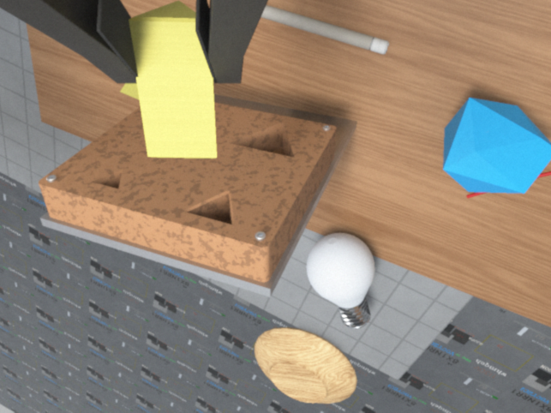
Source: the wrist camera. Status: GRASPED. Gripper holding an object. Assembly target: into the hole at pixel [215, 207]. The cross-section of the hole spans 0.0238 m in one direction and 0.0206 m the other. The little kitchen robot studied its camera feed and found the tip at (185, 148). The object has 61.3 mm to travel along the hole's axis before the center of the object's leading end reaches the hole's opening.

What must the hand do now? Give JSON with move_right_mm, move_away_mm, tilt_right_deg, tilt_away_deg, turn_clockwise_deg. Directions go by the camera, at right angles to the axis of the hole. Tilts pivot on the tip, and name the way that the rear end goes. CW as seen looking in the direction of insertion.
{"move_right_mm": 9.2, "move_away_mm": 42.3, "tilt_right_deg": -1, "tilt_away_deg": 1, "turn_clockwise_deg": 22}
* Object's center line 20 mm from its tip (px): (180, 93)
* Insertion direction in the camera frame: [-0.01, 0.83, 0.55]
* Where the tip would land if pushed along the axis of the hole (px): (201, 277)
